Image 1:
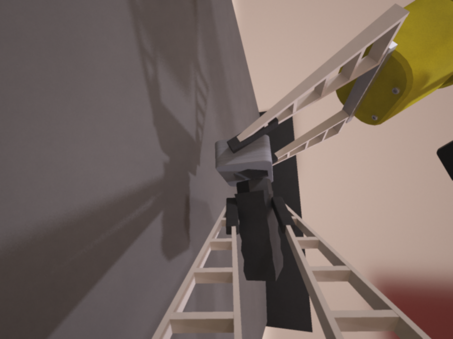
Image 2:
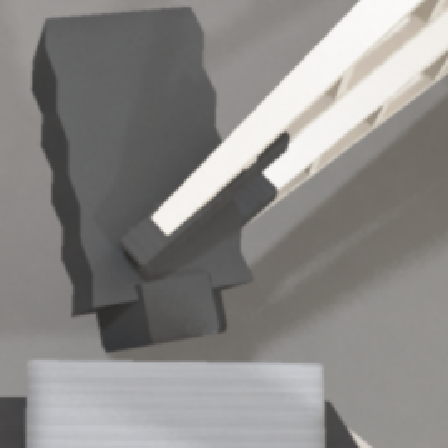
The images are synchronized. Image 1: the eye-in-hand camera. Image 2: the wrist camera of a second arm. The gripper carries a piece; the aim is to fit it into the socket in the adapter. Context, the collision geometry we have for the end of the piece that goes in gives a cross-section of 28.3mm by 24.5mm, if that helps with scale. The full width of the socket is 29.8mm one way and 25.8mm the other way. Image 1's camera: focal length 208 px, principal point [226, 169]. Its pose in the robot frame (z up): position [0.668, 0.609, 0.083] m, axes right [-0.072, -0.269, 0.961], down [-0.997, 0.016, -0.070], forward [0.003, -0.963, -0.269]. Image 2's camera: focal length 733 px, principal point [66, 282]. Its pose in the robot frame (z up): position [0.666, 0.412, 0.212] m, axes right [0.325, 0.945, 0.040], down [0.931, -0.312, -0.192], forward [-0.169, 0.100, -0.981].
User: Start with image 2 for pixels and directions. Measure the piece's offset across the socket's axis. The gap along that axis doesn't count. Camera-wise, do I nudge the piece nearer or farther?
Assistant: farther

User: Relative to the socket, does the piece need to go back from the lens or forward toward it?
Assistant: Back from the lens, 2.1 mm.

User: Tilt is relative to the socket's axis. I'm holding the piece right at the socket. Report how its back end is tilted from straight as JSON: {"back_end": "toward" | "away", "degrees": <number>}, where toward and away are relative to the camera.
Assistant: {"back_end": "toward", "degrees": 3}

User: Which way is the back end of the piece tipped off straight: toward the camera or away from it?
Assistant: The back end is tipped toward the camera.

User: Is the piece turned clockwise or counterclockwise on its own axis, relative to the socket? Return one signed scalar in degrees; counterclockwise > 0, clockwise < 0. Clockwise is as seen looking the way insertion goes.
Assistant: 12
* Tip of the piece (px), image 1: [253, 180]
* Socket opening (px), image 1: [250, 175]
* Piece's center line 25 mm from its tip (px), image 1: [257, 212]
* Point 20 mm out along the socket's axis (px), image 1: [252, 200]
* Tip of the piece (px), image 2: [167, 342]
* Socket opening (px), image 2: [169, 363]
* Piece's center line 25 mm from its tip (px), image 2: [145, 227]
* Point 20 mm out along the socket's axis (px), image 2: [169, 270]
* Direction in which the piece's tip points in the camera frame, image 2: [0.18, 0.98, -0.10]
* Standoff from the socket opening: 4.4 mm
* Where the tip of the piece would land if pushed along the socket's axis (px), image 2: [167, 363]
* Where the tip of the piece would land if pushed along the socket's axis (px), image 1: [253, 175]

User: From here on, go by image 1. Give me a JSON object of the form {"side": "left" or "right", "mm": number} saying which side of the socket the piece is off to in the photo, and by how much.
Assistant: {"side": "right", "mm": 2.1}

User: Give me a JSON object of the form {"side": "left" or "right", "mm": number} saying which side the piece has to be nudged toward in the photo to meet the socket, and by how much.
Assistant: {"side": "left", "mm": 2.1}
